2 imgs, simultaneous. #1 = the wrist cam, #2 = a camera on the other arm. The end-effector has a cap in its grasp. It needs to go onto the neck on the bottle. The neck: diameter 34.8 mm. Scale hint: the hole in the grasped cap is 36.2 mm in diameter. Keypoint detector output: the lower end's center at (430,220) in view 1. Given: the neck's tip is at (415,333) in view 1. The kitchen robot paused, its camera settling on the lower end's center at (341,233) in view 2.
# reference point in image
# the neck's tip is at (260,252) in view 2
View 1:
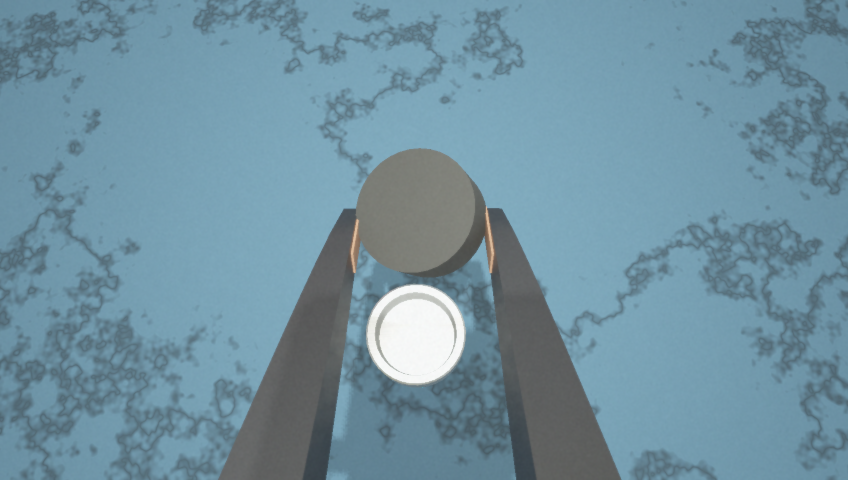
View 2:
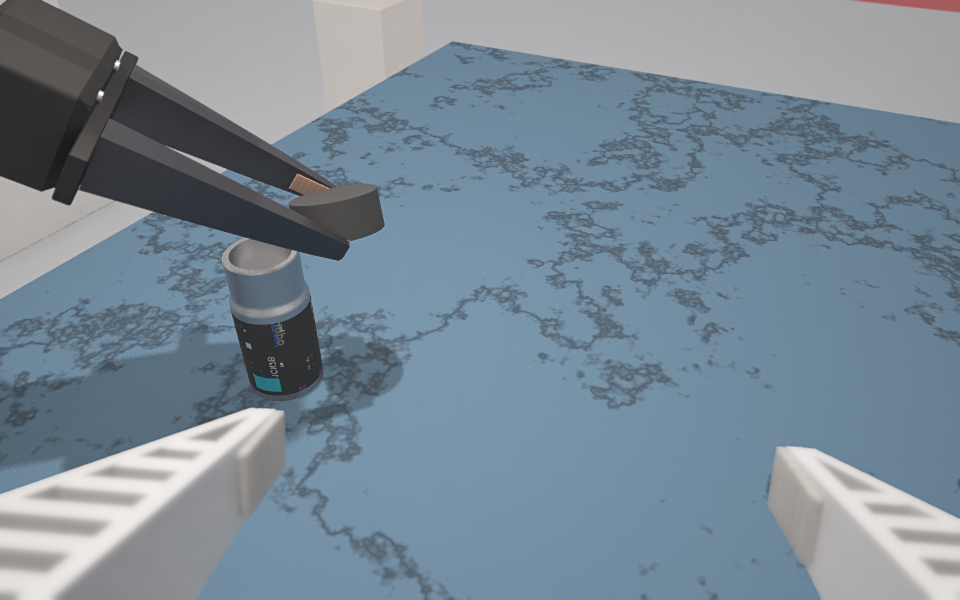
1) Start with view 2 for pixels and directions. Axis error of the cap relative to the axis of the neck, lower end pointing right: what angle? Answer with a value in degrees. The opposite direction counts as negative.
4
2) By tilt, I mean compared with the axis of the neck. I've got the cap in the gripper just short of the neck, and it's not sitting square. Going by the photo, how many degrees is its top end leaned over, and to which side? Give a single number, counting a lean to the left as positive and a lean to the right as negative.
4°
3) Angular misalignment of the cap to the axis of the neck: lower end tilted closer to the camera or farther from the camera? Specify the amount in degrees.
closer, 19°
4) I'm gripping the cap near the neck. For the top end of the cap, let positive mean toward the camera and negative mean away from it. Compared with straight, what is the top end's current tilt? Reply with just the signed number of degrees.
-19
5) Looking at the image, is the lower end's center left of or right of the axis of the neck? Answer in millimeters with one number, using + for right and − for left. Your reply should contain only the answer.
38
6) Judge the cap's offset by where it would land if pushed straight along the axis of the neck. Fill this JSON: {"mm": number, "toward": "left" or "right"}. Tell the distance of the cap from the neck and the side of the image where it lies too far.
{"mm": 38, "toward": "right"}
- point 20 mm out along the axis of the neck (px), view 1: (414,328)
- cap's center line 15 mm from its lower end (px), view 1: (416,211)
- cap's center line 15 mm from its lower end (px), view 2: (334,201)
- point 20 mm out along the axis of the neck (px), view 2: (252,214)
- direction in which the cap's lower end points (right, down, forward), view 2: [0.15, 0.93, 0.34]
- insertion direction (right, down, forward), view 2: [-0.01, 0.80, 0.60]
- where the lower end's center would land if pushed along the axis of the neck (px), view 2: (344,249)
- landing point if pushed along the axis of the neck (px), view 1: (430,227)
